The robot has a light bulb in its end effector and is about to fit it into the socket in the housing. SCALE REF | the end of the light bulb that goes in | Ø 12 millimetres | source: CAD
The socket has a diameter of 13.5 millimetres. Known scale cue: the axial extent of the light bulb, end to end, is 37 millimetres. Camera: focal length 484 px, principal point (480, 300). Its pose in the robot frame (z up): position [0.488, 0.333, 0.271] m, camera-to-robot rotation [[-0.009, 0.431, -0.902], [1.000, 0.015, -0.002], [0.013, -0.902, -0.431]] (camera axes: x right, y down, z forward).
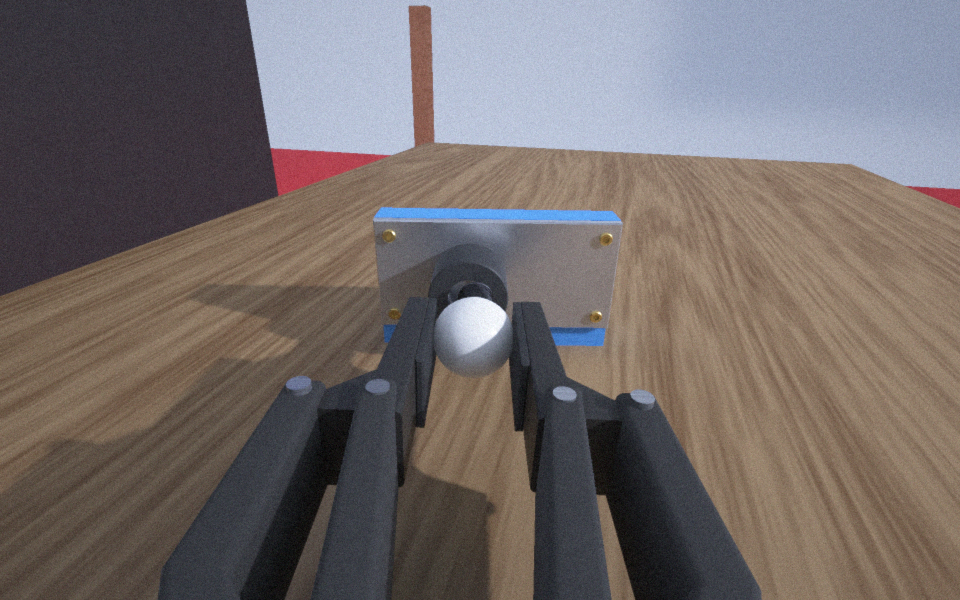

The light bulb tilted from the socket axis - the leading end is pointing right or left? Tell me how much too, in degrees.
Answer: 0.4° right
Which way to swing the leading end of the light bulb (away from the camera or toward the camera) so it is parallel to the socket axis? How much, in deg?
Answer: 0.4° away
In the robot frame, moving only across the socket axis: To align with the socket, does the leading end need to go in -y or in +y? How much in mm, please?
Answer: 2 mm -y
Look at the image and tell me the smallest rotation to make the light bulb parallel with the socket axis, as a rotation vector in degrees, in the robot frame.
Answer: [0, 0, 0]
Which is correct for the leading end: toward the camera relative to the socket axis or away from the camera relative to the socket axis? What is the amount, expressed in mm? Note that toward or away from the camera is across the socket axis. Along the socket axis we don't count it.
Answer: 1 mm toward
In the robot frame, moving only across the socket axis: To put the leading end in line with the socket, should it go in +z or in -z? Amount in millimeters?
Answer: 1 mm -z
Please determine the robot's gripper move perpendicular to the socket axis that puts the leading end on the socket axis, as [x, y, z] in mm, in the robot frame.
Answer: [0.0, -2.5, -1.3]
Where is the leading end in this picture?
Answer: (475, 297)
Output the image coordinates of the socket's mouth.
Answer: (468, 299)
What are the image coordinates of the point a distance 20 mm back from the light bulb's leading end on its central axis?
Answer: (474, 327)
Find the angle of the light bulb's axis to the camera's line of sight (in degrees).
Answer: 25.6
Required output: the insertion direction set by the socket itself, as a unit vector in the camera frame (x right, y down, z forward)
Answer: [0.01, -0.43, 0.90]
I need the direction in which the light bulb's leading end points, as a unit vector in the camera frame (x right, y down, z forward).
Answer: [0.02, -0.44, 0.90]
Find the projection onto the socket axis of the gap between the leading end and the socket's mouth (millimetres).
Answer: 1
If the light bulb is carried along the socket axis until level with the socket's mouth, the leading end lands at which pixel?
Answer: (475, 295)
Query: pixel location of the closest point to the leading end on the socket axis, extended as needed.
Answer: (468, 301)
